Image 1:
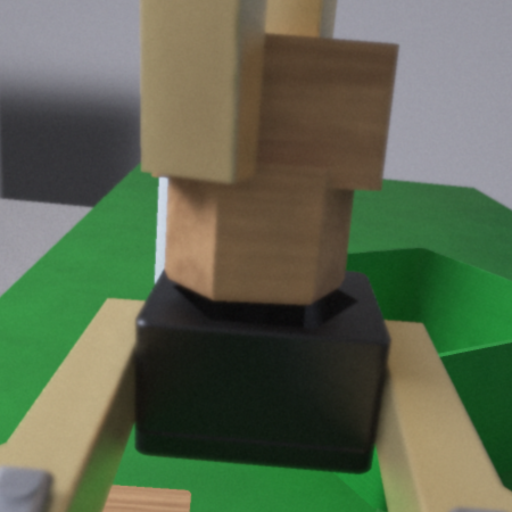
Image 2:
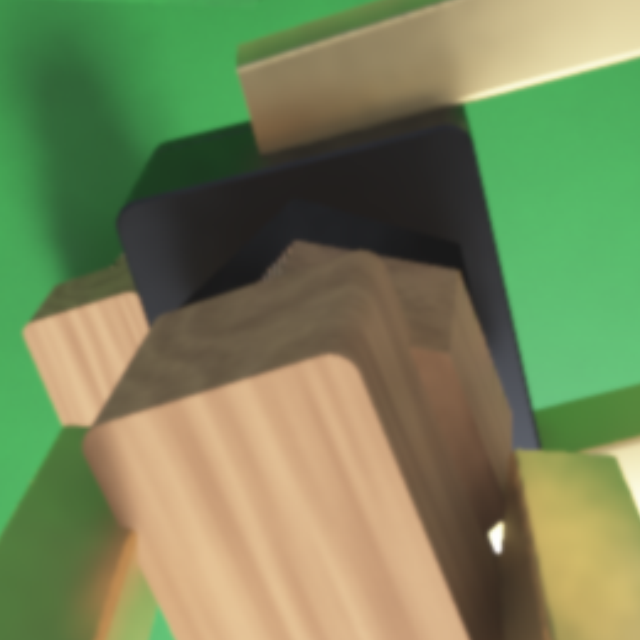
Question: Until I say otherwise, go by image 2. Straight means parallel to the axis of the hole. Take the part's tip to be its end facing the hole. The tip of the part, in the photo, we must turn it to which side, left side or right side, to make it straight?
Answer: left

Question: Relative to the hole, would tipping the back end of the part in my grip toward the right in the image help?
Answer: Yes

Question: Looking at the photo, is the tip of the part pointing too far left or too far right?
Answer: It's pointing too far right.

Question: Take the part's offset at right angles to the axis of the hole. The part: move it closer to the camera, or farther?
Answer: Closer

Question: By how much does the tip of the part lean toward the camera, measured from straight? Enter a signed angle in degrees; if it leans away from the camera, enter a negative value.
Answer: 2°

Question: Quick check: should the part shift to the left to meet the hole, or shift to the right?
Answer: It should shift to the left.

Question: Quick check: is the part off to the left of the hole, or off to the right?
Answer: It's off to the right.

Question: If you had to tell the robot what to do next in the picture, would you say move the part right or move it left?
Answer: I'd say move it left.

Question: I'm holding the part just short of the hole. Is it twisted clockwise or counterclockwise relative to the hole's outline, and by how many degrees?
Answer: Counterclockwise, 7 degrees.

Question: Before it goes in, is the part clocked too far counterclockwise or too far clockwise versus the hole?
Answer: counterclockwise

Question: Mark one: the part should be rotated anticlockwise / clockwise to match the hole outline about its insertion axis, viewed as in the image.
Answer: clockwise
